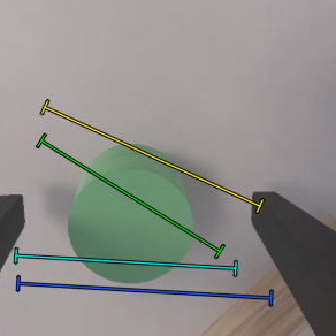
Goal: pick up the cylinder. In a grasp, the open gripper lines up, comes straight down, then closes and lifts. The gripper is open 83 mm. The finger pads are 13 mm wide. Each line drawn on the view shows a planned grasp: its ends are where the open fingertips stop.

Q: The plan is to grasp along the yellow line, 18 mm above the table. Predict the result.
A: A finger catches its edge, and pushes it aside.
